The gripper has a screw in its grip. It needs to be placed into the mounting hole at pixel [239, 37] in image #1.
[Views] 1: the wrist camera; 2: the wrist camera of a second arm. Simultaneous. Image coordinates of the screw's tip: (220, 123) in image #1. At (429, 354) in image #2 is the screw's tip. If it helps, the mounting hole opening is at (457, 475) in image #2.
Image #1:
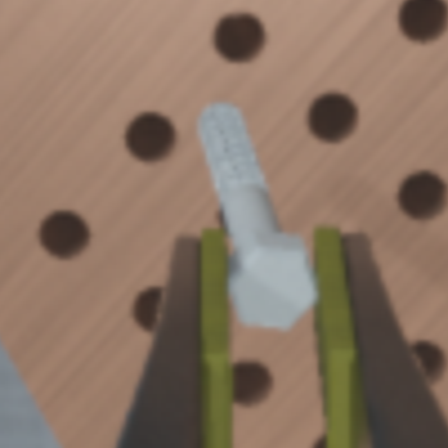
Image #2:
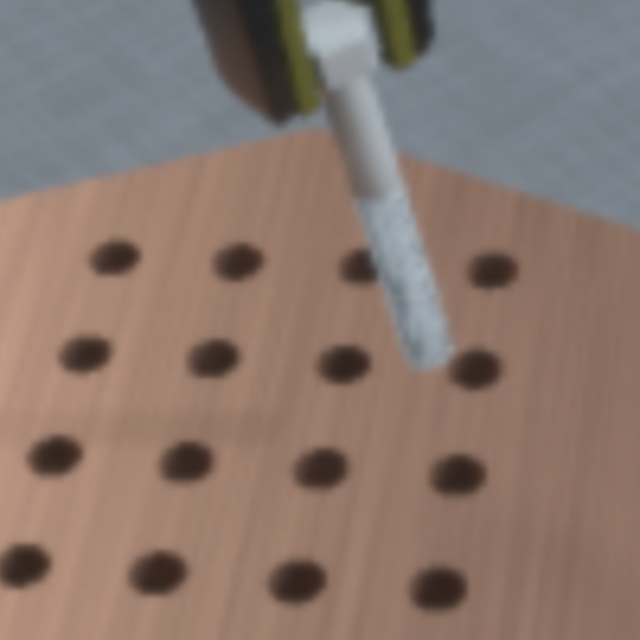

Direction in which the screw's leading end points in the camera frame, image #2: [0.29, 0.72, 0.63]

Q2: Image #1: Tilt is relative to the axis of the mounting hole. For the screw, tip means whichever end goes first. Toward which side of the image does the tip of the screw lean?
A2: Left
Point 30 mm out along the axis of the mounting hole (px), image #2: (430, 191)
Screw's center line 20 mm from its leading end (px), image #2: (368, 160)

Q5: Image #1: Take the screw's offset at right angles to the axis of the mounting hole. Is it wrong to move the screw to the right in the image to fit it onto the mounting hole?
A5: No

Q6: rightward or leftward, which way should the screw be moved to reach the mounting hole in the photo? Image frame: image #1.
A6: rightward

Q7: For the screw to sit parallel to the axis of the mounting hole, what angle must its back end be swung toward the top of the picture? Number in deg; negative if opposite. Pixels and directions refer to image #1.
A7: 7

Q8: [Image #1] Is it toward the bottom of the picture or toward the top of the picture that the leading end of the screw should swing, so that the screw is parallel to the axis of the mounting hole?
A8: Down

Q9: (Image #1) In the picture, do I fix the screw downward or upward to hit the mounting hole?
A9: Fix it upward in the picture.

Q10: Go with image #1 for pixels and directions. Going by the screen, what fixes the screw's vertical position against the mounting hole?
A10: Bring it higher
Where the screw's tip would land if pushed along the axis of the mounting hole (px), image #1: (219, 99)
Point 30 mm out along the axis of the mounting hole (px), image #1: (247, 124)
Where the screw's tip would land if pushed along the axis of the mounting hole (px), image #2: (436, 425)

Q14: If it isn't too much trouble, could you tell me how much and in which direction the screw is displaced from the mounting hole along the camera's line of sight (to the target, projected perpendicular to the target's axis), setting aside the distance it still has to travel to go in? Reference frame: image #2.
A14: 5.8 mm away from the camera

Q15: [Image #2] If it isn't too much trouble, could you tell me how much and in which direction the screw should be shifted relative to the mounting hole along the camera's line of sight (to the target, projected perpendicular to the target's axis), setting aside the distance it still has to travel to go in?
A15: 5.8 mm toward the camera
